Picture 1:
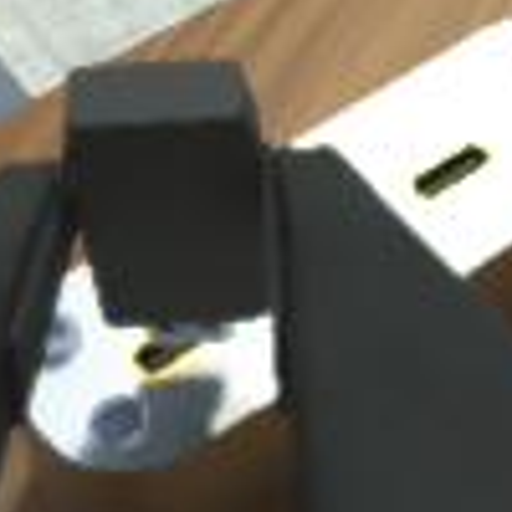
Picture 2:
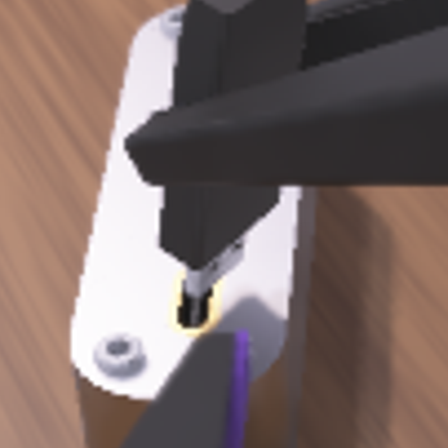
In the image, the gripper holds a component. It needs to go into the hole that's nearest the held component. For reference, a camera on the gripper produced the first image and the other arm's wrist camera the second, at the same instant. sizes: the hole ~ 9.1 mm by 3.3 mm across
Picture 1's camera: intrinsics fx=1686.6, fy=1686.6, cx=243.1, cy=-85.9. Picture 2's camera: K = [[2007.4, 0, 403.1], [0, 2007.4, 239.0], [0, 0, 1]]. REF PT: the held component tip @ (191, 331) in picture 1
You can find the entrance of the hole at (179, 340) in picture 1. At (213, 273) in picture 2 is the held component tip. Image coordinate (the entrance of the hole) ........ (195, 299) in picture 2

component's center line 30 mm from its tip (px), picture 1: (164, 159)

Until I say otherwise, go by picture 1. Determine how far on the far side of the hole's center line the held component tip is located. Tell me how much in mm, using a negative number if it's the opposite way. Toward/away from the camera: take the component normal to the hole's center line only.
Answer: -1.7

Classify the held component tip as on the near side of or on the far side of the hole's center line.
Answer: near side
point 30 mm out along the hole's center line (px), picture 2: (171, 59)
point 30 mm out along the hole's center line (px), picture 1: (151, 111)
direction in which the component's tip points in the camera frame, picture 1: [0.04, 0.61, 0.79]
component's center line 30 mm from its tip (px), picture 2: (240, 52)
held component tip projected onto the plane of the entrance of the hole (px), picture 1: (194, 354)
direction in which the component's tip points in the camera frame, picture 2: [-0.15, 0.69, 0.71]

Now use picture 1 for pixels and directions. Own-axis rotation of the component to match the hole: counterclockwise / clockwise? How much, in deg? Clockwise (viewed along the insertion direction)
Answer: counterclockwise, 34 degrees

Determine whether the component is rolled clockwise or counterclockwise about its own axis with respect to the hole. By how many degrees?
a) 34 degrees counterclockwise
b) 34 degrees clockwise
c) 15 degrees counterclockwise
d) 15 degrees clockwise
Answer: b
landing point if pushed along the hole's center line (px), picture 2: (215, 298)

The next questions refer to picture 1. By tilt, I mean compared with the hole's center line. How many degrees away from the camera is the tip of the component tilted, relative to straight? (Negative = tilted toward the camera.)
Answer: 11°

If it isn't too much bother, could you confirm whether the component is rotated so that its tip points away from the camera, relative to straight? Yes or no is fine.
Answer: Yes

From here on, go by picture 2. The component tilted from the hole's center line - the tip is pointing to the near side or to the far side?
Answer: far side

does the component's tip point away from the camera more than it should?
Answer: yes
